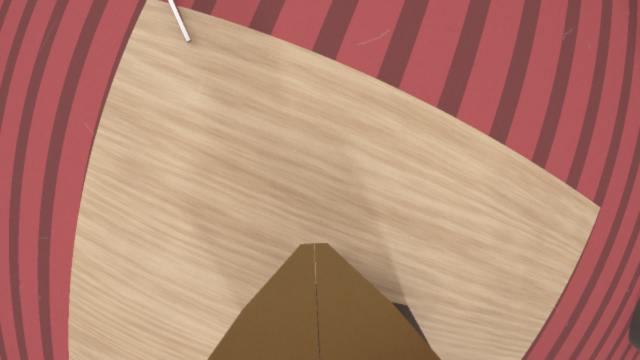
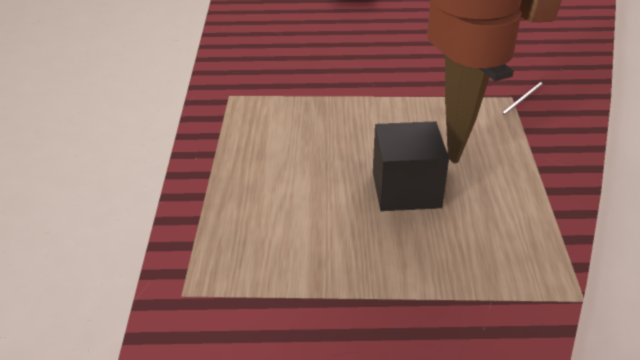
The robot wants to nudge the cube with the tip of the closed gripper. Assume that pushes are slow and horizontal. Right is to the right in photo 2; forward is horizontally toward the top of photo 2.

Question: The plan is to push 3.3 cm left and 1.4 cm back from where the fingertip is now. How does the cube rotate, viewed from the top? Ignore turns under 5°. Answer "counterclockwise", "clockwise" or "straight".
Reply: counterclockwise
